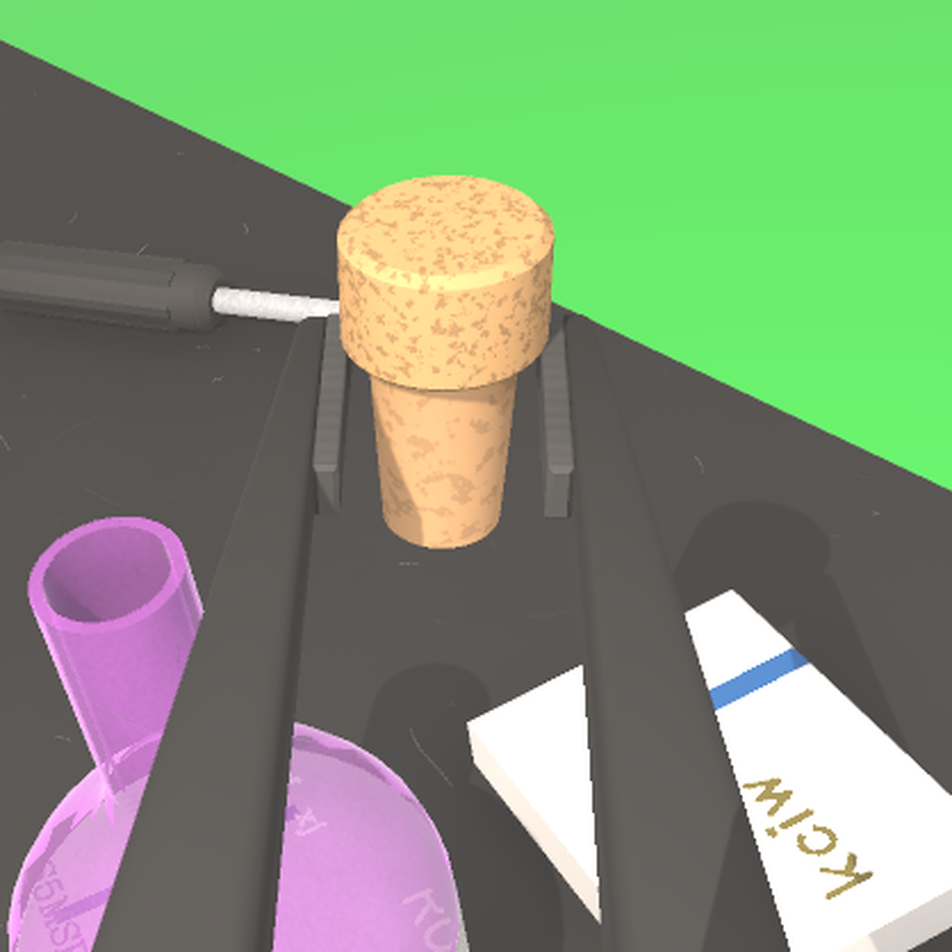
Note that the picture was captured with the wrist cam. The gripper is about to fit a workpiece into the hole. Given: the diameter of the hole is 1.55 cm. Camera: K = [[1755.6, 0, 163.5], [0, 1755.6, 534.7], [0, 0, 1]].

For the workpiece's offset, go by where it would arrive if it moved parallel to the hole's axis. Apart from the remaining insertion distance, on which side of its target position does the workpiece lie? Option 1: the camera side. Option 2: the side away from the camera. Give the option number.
1

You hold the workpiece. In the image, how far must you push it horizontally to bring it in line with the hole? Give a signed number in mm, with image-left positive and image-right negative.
+37.9 mm

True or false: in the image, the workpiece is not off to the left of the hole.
True

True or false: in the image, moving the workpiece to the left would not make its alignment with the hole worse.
True

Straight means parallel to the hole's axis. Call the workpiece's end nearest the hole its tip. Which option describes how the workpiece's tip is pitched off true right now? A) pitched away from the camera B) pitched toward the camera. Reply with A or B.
B

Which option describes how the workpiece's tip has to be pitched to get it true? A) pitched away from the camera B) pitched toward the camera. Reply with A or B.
A

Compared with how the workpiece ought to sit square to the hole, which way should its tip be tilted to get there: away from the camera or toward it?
Away from the camera

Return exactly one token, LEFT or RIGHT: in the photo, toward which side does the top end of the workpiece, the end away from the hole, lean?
RIGHT
